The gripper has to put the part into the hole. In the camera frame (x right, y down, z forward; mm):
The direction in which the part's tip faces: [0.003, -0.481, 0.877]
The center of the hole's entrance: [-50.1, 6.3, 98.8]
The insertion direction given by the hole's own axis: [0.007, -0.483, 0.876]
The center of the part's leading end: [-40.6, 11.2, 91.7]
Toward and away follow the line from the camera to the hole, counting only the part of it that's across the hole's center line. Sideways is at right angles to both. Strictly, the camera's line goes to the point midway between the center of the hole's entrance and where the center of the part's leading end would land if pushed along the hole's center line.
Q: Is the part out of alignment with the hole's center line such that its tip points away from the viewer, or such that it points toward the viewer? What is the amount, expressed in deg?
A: Away, 0.2°
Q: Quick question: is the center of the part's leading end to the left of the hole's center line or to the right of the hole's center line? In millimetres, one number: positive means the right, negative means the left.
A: 8
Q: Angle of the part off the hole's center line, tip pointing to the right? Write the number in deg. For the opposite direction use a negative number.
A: -0.1
